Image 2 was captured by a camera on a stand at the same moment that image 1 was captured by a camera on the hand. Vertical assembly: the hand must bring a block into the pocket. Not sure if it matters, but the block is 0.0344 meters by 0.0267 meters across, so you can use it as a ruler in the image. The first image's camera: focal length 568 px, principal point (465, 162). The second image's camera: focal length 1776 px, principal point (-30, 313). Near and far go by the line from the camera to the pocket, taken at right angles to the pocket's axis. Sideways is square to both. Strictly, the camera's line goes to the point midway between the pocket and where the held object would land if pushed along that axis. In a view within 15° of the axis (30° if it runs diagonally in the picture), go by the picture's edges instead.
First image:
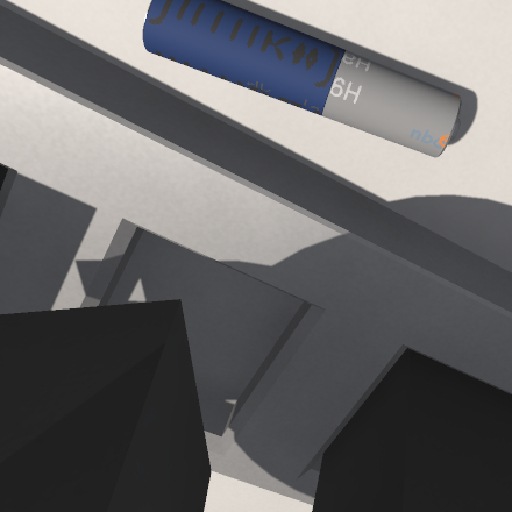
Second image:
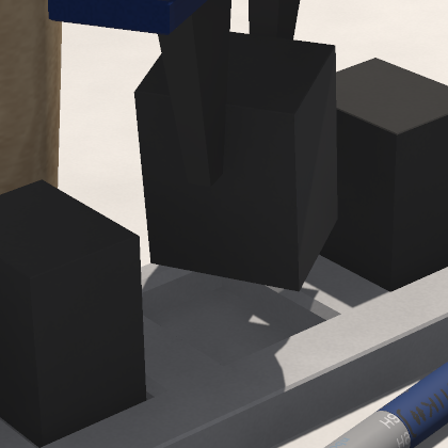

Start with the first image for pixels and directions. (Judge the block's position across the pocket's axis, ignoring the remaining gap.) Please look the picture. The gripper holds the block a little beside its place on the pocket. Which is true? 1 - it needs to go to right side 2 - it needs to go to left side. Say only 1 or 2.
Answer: 1
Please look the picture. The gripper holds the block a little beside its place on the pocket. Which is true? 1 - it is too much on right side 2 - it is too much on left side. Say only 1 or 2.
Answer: 2
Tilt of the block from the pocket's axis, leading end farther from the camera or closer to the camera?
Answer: Farther
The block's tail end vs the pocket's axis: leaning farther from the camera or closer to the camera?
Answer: Closer
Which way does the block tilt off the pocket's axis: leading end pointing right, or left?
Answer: Left
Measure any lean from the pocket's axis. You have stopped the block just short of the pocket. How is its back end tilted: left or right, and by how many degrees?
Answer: Right, 7.7°
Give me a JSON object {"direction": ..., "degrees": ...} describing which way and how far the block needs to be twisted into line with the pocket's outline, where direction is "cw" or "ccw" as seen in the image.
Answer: {"direction": "cw", "degrees": 29.8}
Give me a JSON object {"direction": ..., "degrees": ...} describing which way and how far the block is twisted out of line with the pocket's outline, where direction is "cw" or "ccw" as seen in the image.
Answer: {"direction": "ccw", "degrees": 29.8}
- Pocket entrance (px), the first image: (179, 351)
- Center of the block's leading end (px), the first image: (98, 403)
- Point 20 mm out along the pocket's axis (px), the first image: (121, 458)
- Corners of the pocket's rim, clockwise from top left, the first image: (131, 233), (309, 312), (218, 446), (55, 388)
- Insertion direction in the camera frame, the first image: [-0.05, -0.44, 0.90]
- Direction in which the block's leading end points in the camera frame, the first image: [-0.22, -0.41, 0.88]
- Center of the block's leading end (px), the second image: (244, 241)
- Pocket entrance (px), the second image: (222, 303)
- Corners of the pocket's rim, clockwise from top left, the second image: (120, 293), (220, 253), (328, 313), (224, 359)
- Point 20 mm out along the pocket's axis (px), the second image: (221, 225)
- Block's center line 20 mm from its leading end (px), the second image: (240, 169)
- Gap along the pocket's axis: 13.5 mm
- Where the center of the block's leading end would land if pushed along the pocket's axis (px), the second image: (244, 294)
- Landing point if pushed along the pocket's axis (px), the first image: (141, 336)
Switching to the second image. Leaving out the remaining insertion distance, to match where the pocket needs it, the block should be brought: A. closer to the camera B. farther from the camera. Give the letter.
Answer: A
